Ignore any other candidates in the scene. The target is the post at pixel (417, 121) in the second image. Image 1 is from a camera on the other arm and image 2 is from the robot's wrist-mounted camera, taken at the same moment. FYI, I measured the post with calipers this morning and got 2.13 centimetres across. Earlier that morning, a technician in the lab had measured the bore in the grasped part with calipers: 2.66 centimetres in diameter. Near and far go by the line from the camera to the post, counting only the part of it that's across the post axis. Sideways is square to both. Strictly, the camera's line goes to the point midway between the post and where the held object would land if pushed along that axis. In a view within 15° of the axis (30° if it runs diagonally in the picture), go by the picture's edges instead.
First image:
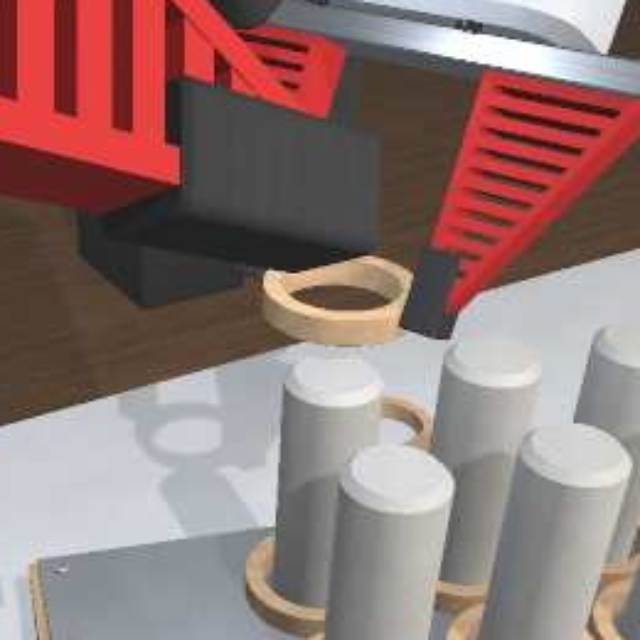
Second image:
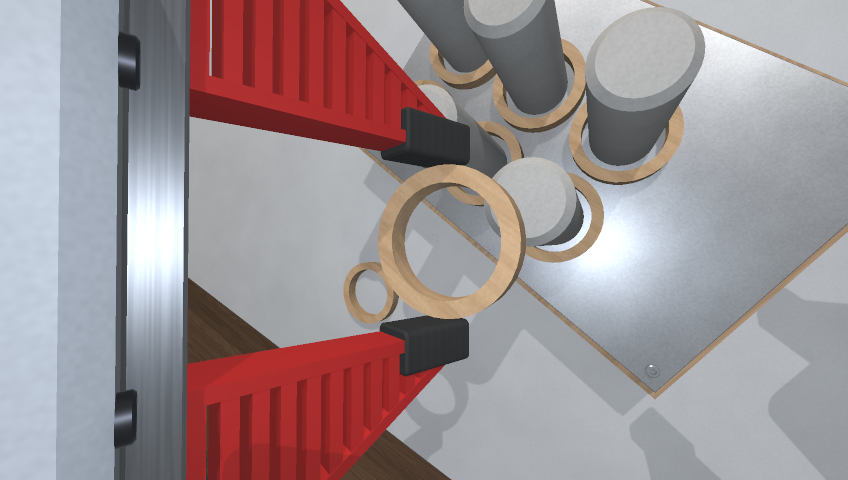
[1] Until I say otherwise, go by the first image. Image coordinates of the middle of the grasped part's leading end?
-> [339, 310]
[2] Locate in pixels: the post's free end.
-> [494, 355]
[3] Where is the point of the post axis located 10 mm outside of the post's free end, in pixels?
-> [501, 313]
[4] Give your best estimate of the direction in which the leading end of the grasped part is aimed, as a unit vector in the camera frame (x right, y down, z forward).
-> [-0.02, 0.81, 0.59]
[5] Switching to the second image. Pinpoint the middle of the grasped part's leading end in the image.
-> [452, 241]
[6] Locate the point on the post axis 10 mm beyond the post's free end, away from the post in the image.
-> [398, 108]
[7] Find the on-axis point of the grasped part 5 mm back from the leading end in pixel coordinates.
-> [444, 241]
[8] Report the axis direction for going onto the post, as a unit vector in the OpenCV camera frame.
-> [0.45, 0.01, 0.90]
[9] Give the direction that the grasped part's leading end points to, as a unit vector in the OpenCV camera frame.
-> [0.45, 0.01, 0.90]
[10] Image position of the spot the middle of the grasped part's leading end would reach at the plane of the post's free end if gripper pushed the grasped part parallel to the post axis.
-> [460, 241]
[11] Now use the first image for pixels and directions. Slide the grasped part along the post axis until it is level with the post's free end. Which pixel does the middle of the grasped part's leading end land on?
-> [337, 331]
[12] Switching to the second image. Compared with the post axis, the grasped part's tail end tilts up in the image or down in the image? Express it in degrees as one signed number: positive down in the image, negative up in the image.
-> 0
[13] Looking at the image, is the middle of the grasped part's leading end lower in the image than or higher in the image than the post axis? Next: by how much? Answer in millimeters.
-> Lower, 24.7 mm
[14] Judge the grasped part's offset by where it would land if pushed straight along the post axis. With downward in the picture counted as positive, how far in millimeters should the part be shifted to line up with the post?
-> -24.7 mm
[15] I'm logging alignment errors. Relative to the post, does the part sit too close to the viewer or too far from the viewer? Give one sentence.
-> It sits too close to the viewer.
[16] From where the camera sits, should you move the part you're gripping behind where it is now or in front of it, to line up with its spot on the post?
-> Behind
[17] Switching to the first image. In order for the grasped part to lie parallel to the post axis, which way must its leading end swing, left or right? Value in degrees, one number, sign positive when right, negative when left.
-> 0
